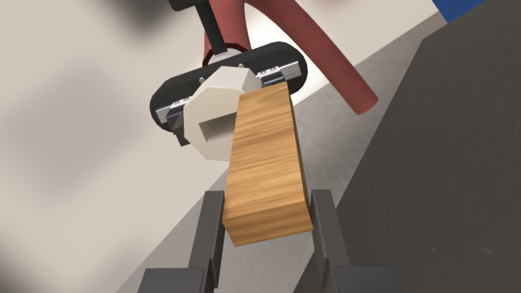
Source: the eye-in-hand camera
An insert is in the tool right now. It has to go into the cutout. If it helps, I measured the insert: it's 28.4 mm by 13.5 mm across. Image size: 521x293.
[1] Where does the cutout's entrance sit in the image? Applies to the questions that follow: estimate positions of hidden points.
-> (223, 126)

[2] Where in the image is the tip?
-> (266, 98)

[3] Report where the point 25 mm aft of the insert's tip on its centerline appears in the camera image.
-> (266, 117)

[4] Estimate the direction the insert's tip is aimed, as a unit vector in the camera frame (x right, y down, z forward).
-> [0.01, -0.53, 0.85]

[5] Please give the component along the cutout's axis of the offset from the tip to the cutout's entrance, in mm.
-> 1.1

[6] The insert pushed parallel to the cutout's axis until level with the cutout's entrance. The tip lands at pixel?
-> (266, 97)

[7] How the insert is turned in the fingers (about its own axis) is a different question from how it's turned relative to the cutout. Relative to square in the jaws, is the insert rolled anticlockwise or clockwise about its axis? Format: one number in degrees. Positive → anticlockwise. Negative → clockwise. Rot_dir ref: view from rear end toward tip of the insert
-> 16

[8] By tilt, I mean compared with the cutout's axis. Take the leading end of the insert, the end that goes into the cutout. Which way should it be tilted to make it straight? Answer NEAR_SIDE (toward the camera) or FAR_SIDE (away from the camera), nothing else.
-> FAR_SIDE

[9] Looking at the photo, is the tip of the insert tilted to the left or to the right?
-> To the left.

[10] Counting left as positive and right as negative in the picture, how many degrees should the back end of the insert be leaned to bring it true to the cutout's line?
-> 4°

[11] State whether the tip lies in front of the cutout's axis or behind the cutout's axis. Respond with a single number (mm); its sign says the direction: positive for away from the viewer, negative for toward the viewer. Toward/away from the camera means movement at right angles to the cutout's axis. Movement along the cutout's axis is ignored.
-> -25.7
